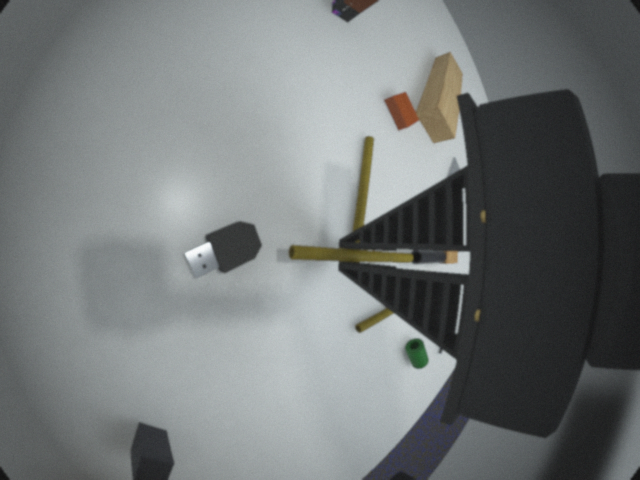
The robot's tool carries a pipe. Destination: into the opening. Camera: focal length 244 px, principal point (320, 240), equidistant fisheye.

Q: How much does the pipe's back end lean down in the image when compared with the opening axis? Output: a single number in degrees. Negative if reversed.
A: -1
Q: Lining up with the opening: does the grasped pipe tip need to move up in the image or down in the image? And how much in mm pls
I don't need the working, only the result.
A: 0.7 mm up
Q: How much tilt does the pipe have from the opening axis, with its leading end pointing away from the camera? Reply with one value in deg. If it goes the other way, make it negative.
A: -1
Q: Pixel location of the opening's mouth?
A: (415, 257)
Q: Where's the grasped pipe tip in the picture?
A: (408, 258)
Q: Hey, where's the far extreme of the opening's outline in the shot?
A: (411, 257)
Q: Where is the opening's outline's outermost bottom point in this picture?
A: (415, 262)
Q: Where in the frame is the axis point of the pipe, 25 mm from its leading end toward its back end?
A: (387, 257)
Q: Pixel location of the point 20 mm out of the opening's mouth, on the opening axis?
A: (401, 257)
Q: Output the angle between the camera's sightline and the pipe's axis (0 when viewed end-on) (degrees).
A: 33
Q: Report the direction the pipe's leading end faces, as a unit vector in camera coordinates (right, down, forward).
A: [0.81, 0.08, 0.58]
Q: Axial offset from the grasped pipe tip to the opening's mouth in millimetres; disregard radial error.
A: 10.5 mm
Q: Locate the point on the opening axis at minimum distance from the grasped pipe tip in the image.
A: (408, 257)
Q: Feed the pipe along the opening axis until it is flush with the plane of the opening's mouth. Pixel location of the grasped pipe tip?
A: (416, 258)
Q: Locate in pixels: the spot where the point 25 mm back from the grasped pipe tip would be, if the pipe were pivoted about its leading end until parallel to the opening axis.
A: (388, 258)
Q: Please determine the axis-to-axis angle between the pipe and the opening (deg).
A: 2
